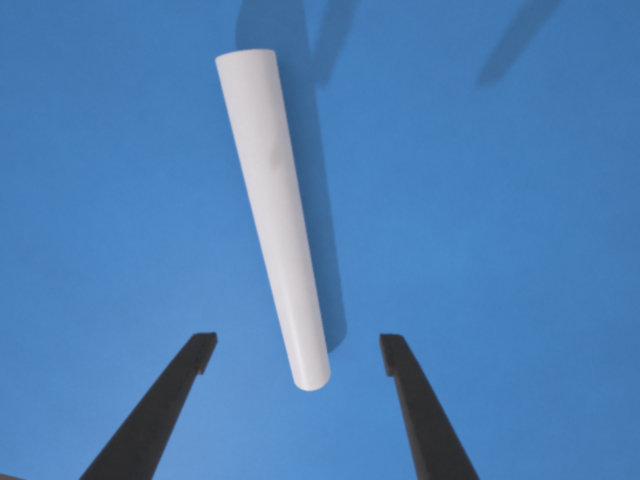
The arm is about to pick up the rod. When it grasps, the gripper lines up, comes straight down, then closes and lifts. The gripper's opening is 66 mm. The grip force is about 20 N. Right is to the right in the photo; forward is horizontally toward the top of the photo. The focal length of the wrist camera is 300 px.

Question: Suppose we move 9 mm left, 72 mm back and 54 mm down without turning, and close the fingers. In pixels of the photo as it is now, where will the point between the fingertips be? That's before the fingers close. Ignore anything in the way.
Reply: [293, 364]

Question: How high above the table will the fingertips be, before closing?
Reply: 13 mm

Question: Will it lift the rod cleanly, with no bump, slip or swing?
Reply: Yes.

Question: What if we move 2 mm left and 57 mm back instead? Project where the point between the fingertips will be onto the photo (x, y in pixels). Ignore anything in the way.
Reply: [297, 428]

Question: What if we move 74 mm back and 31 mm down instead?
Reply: [305, 395]
